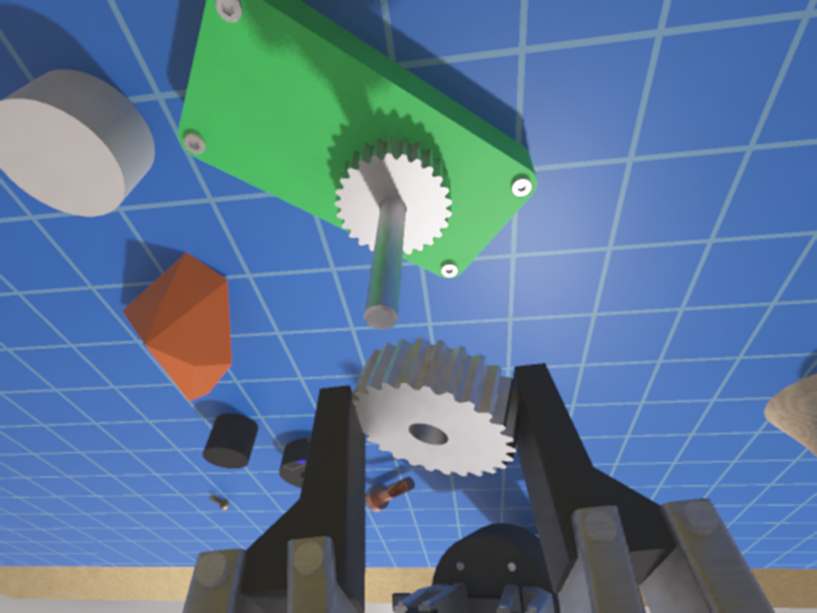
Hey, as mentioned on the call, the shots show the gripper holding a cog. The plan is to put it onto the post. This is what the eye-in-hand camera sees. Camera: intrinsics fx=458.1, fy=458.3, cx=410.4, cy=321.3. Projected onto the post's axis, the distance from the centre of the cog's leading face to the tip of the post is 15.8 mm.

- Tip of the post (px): (380, 319)
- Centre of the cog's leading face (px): (441, 390)
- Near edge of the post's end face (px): (380, 309)
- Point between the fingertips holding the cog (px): (434, 402)
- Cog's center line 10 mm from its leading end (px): (429, 429)
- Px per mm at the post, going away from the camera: 2.8
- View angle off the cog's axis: 58 degrees
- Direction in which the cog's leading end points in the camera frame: [0.28, -0.73, 0.63]
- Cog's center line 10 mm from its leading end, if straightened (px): (441, 429)
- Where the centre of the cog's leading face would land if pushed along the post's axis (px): (440, 338)
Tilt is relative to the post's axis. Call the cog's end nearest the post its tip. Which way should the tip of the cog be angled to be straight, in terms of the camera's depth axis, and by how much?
Away from the camera, 3°
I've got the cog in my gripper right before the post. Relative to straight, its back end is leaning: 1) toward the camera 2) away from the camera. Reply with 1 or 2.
2
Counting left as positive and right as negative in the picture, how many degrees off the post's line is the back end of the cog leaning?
14°
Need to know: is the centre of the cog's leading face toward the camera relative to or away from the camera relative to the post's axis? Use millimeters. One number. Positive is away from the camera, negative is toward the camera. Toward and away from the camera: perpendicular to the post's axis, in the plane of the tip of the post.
6.0
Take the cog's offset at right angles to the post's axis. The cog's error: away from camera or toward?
Away from the camera.
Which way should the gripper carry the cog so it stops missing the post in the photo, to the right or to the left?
It should carry it to the left.
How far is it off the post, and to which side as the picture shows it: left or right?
15.0 mm to the right
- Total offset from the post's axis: 16.2 mm
